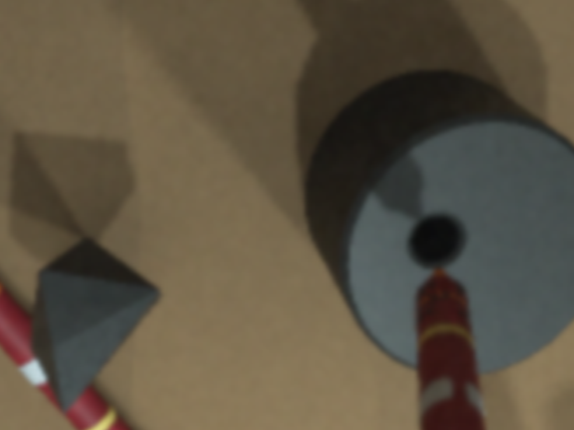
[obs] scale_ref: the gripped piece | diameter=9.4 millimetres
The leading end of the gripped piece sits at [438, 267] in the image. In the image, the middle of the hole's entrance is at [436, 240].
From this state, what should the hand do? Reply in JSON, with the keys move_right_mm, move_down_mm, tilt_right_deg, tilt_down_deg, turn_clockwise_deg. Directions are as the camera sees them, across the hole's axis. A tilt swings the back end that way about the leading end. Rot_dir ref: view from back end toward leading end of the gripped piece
{"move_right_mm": 2.8, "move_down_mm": -1.2, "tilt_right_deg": 15, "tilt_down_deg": -1, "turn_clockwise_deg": 0}

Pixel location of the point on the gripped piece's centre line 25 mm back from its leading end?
[443, 326]

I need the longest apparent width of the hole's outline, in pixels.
52 px

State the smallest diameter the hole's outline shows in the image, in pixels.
46 px

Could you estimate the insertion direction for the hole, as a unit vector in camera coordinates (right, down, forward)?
[-0.22, -0.42, 0.88]

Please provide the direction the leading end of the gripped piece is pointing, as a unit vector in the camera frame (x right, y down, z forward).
[0.03, -0.44, 0.90]

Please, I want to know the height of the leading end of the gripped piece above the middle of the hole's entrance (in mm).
10.7 mm

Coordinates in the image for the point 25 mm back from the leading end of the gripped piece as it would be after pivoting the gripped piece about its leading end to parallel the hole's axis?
[481, 323]

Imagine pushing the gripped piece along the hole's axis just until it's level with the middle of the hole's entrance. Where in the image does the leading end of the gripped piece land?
[422, 247]
